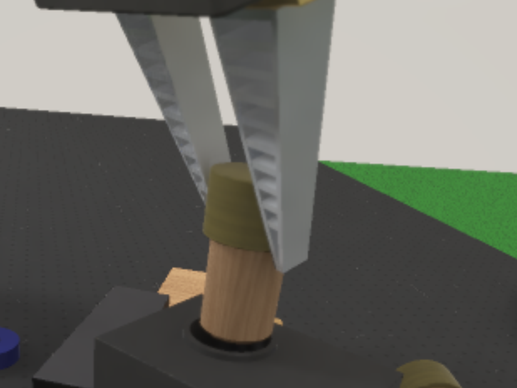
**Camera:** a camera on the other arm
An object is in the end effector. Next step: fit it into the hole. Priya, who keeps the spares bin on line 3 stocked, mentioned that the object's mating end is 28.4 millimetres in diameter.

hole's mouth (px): [230, 332]
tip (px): [235, 329]
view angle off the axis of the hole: 64 deg
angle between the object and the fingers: 26 deg
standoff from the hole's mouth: 1.7 mm
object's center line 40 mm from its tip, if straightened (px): [251, 229]
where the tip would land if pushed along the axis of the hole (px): [234, 333]
